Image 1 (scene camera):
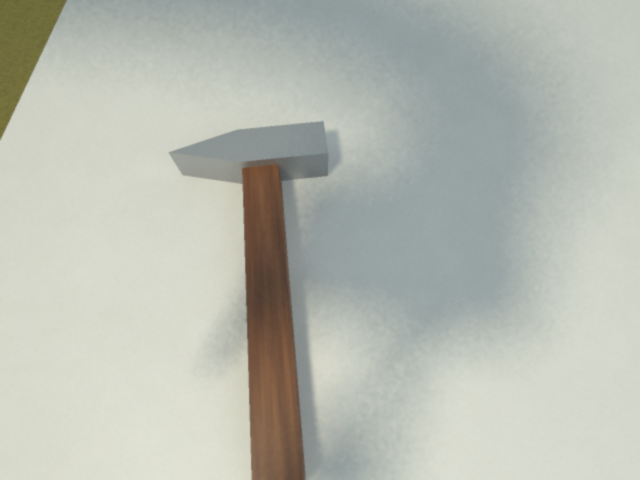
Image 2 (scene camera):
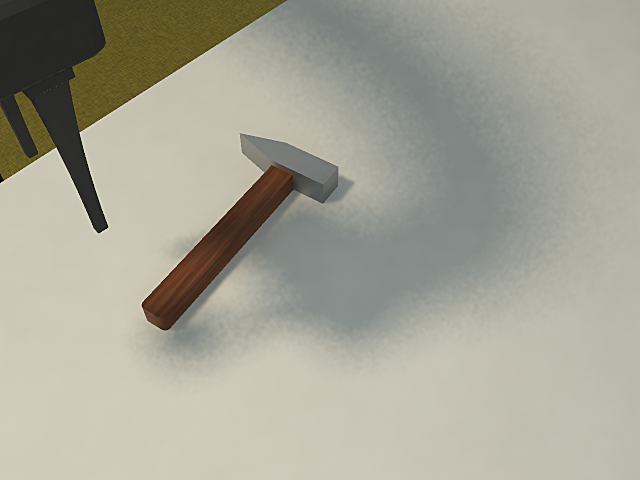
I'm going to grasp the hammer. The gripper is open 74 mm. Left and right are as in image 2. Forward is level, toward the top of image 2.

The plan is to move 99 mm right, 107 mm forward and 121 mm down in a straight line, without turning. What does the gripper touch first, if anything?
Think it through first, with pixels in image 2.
Path of the gripper's tip: [65, 190] to [260, 193]
Height above the table: 115 mm to -5 mm
After 182 mm, a finger hits the table at [229, 166].
Answer: The table
